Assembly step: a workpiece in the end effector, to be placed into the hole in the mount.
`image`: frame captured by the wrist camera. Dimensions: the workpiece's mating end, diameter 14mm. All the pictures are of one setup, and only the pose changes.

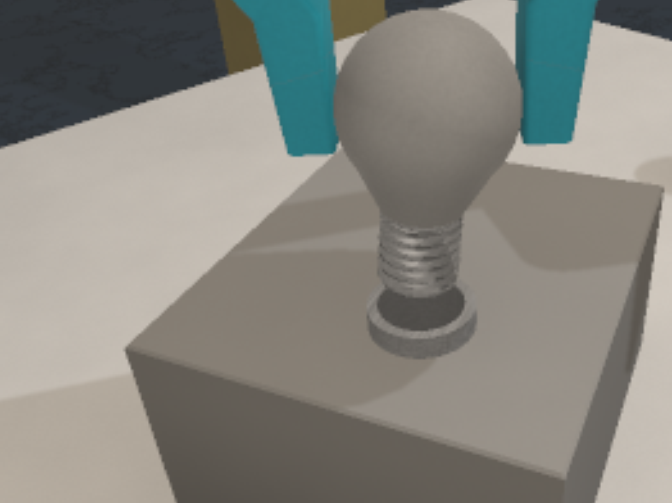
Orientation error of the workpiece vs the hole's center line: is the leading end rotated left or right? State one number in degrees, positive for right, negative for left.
-5
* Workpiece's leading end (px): x=417, y=275

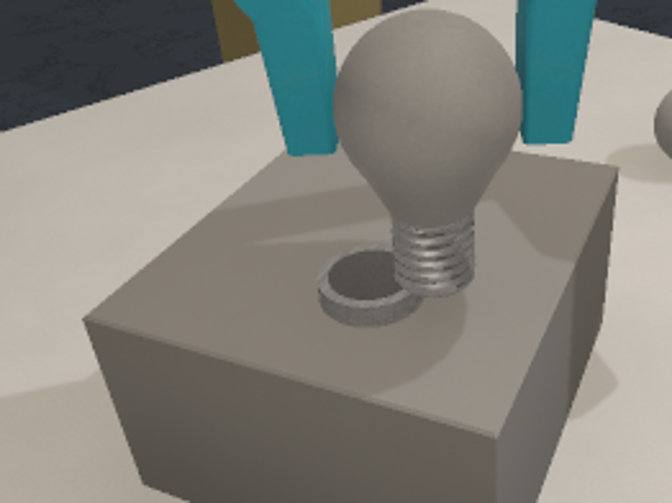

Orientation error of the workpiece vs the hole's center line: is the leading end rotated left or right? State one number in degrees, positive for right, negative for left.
0
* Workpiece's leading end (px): x=434, y=274

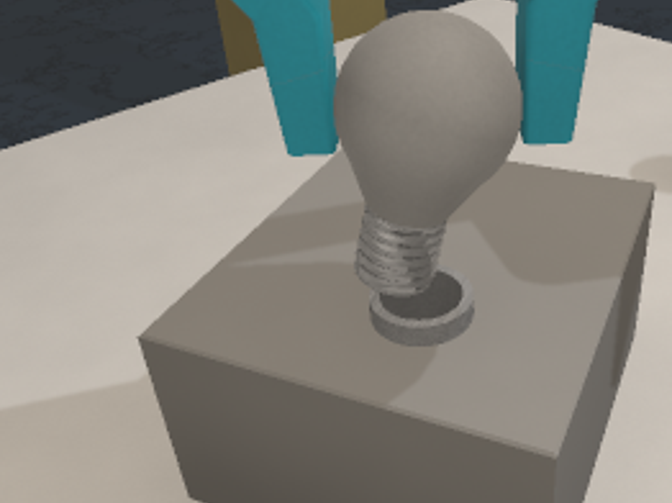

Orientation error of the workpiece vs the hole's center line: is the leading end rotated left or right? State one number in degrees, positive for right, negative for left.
-13
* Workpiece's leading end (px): x=393, y=273

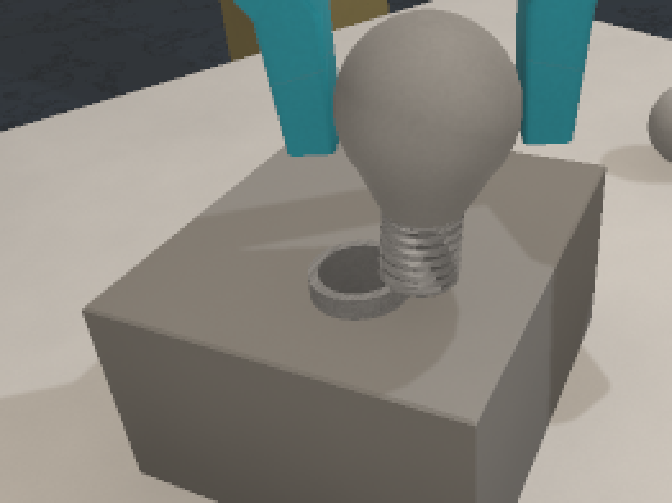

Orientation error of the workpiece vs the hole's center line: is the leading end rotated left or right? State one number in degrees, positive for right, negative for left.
-5
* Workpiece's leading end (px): x=419, y=274

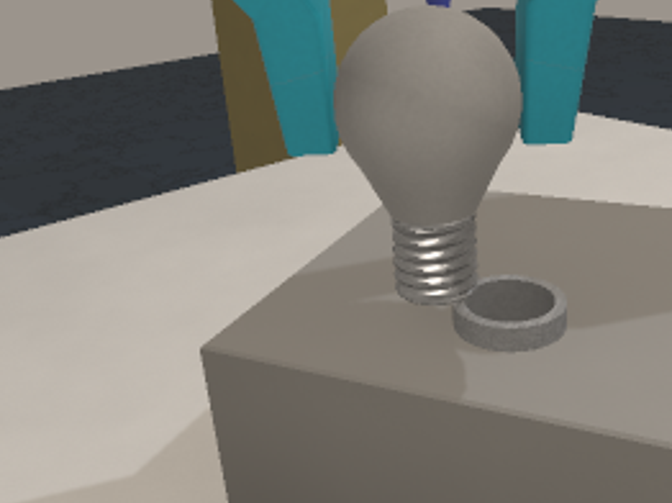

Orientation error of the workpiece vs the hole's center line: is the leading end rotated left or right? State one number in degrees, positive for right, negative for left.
0
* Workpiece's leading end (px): x=436, y=287

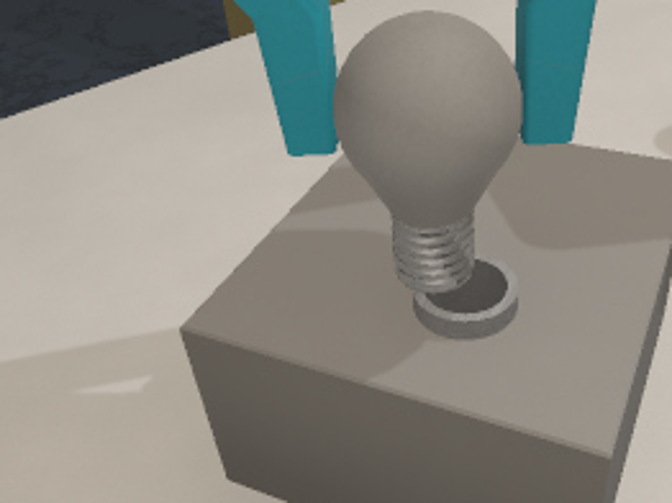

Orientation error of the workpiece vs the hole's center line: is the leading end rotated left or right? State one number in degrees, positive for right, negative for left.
0
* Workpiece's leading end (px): x=434, y=269

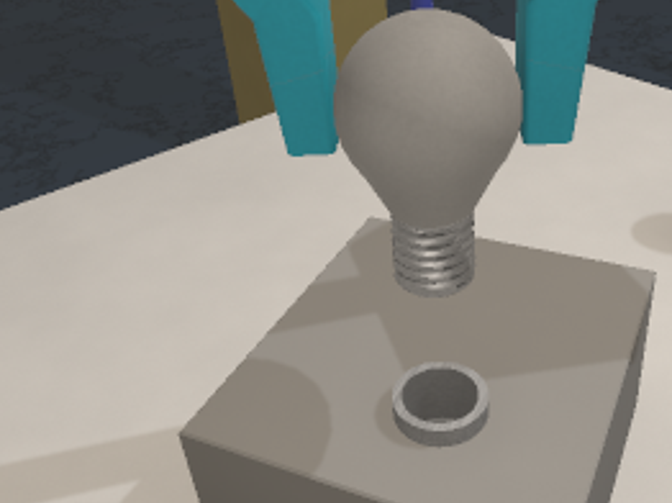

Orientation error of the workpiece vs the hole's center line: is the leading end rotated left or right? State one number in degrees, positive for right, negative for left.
0
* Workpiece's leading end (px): x=434, y=274

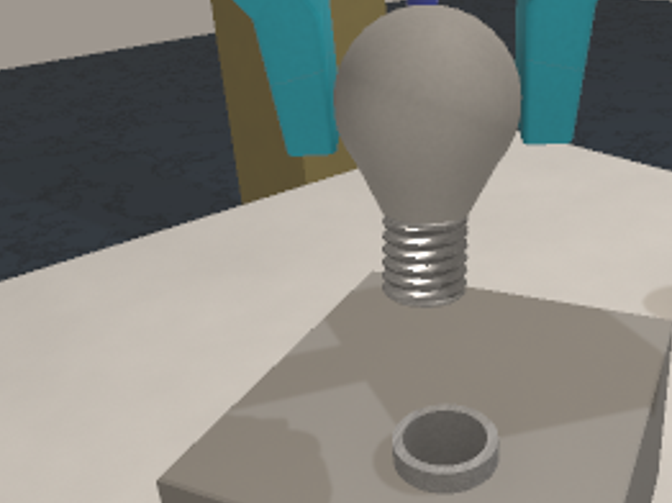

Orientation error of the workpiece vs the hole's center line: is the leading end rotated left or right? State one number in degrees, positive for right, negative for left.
-3
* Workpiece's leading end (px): x=424, y=291
